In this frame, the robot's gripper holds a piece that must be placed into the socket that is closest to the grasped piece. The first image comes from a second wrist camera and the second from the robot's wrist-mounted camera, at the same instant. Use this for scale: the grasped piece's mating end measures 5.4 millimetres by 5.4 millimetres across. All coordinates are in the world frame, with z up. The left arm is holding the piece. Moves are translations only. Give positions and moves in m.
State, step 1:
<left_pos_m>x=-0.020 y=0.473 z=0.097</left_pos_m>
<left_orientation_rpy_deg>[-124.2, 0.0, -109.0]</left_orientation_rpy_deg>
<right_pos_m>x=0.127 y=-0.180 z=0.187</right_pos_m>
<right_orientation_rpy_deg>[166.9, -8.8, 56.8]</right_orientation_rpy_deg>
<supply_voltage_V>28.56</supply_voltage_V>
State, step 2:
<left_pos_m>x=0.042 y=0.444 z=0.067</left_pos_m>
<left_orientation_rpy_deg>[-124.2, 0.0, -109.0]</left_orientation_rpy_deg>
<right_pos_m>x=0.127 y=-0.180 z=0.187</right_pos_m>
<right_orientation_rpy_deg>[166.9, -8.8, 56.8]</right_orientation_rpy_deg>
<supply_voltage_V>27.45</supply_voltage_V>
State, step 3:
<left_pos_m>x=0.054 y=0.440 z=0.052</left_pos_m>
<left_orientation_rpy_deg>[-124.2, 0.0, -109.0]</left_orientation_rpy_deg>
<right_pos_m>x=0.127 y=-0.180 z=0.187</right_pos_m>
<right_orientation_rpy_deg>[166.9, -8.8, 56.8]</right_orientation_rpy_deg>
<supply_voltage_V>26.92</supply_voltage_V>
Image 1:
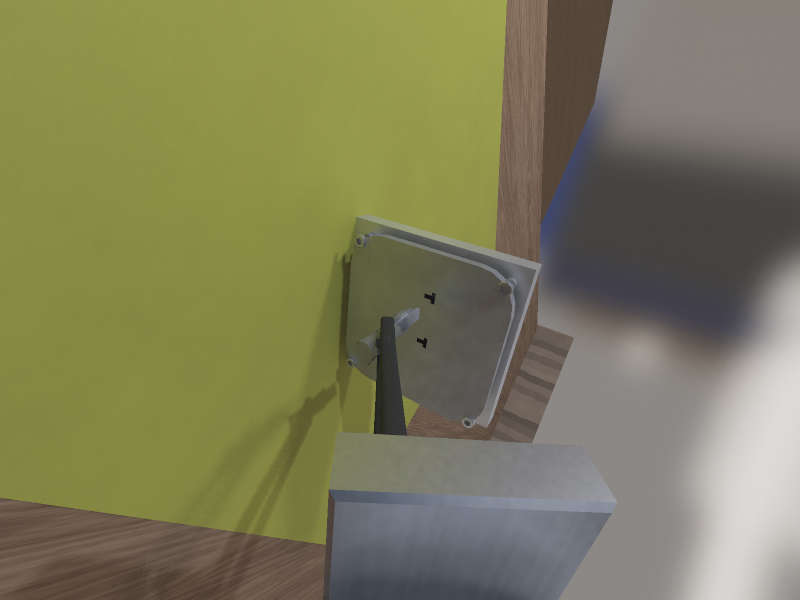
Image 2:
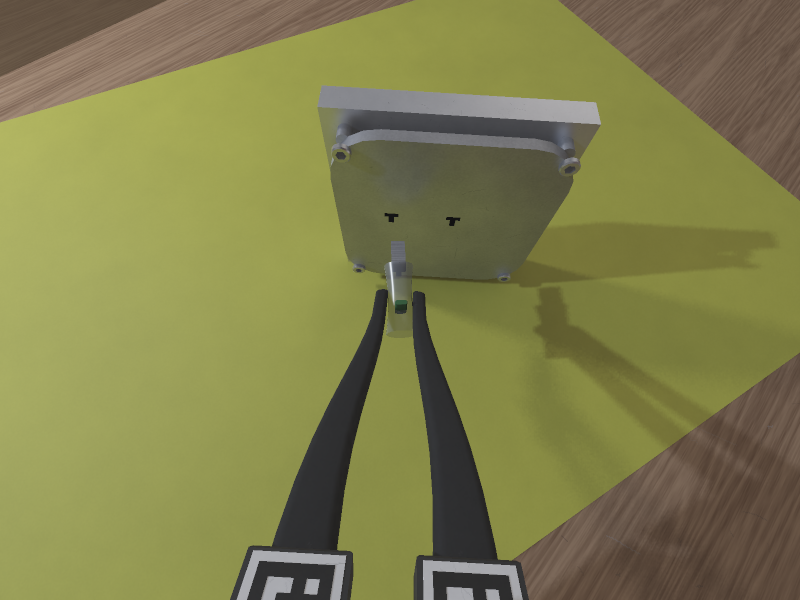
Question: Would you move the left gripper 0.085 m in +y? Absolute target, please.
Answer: x=0.054 y=0.525 z=0.052

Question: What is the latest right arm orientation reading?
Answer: [166.9, -8.8, 56.8]
